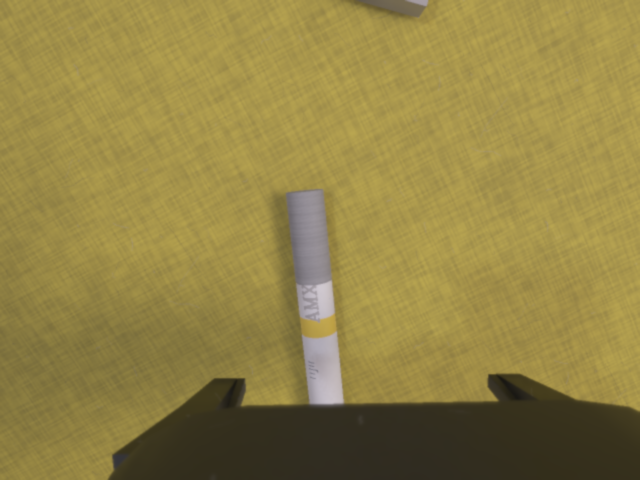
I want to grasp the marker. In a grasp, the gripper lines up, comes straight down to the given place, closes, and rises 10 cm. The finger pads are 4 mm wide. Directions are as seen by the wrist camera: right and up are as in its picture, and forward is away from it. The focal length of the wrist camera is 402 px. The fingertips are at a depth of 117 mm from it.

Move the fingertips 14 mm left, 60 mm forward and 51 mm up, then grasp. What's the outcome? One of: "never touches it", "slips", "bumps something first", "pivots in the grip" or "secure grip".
secure grip

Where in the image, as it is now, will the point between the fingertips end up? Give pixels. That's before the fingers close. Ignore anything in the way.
[319, 218]

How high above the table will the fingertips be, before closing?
7 mm
